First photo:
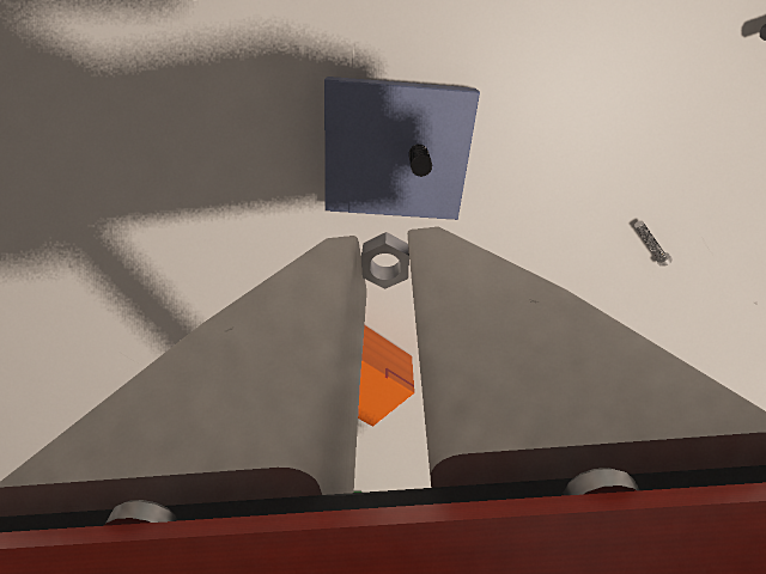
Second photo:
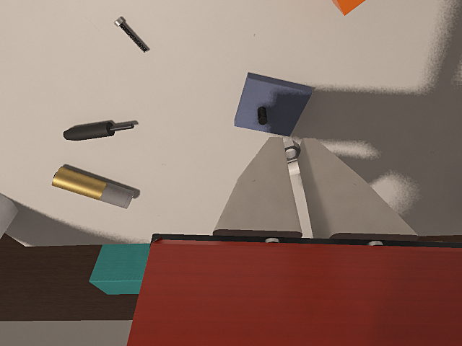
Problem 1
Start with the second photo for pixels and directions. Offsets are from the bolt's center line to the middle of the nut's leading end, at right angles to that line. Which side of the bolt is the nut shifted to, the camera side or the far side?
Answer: The camera side, 5.0 mm.

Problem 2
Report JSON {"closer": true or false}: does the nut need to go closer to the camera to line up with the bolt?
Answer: {"closer": false}

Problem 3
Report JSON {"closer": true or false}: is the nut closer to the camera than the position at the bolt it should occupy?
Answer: {"closer": true}

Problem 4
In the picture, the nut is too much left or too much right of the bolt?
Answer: Too much right
